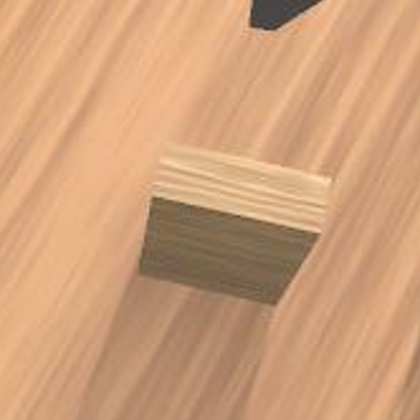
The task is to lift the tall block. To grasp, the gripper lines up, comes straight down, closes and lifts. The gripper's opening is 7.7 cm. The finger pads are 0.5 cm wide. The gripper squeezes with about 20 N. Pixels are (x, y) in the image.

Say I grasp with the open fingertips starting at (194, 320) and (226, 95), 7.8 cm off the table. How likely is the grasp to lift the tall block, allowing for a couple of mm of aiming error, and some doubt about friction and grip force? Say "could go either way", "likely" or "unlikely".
likely
